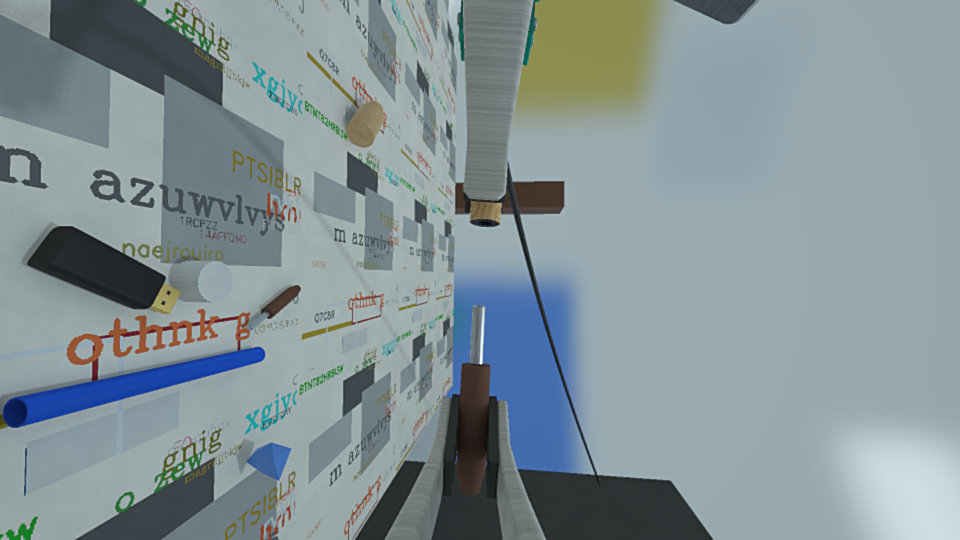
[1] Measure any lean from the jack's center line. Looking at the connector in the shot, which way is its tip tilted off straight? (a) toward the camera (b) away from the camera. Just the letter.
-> a
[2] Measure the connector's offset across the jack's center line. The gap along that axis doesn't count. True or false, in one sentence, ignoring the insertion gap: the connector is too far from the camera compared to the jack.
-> False, it is not too far from the camera.
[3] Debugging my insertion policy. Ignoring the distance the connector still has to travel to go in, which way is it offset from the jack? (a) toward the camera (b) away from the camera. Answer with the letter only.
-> a
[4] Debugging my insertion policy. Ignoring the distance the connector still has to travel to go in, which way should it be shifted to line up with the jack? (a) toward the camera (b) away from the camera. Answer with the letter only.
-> b
